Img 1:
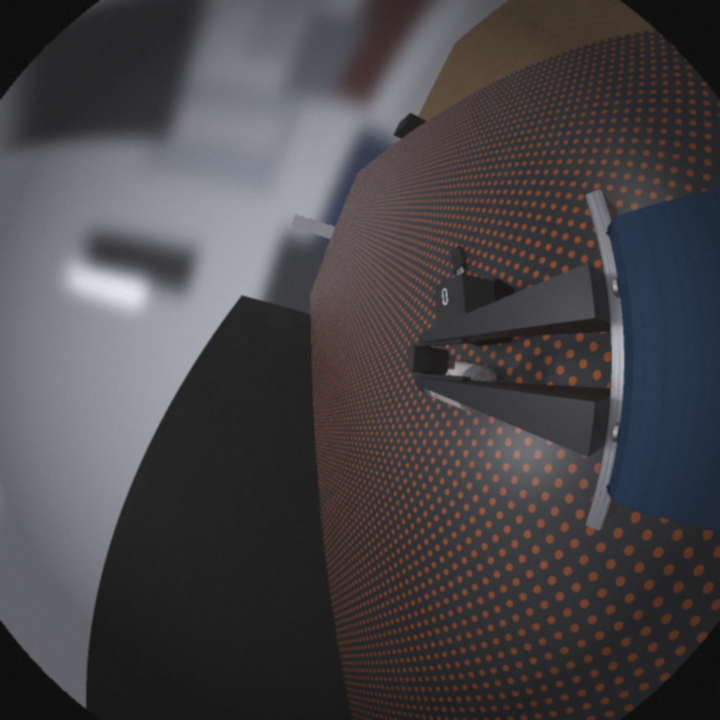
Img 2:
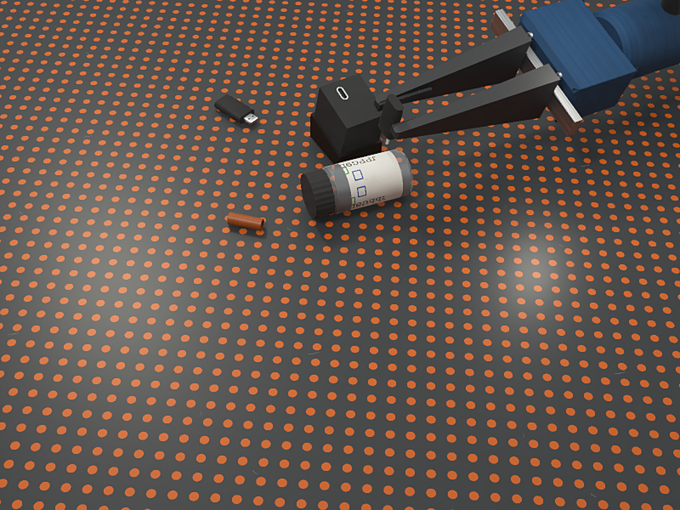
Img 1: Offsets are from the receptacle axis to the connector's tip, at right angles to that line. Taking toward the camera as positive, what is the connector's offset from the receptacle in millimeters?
13.7 mm
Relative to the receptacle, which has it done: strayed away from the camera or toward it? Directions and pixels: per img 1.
toward
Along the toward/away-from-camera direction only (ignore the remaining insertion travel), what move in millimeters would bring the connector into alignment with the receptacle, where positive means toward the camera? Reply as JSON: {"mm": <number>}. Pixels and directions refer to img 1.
{"mm": -13.7}
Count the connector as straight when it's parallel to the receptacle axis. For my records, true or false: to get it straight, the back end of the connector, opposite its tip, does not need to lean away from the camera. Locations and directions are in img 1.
False
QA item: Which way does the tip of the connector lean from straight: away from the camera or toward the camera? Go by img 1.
The tip leans 4° away from the camera.
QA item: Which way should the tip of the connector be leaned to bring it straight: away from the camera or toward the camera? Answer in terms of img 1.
The tip should be leaned 4° toward the camera.
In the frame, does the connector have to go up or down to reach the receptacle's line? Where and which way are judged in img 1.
It has to go up in the frame.
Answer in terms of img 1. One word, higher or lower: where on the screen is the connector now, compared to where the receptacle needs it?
lower
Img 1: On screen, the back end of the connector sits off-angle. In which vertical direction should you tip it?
Down
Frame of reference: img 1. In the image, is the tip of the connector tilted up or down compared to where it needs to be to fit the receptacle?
down
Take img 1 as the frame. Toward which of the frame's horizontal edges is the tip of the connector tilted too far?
Toward the bottom edge
